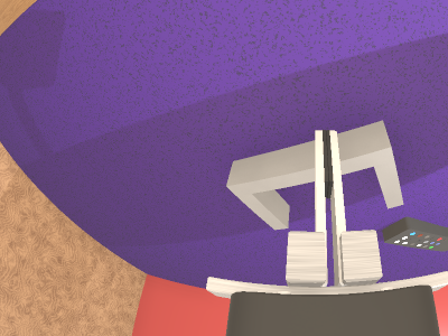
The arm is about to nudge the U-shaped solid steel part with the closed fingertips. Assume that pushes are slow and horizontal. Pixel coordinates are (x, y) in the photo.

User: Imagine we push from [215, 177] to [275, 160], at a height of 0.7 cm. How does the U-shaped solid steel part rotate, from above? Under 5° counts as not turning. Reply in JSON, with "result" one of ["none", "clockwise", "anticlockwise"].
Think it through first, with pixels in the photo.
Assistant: In the photo, it goes mostly right.
The center of mass is at [314, 178]. Projected to the push's height, it's at [314, 173].
The push's line passes above the center of mass.
Pushing right, above the center of mass, turns it clockwise.
Answer: {"result": "clockwise"}
